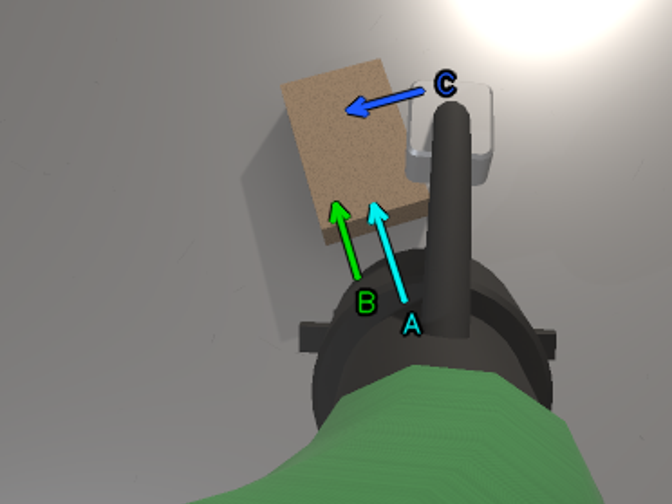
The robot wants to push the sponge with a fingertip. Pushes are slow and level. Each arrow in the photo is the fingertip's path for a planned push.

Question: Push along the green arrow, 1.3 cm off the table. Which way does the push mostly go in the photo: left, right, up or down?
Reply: up

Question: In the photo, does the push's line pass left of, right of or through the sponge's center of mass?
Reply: Left of it

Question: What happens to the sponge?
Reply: It slides, and turns clockwise by about 10° (seen from above).
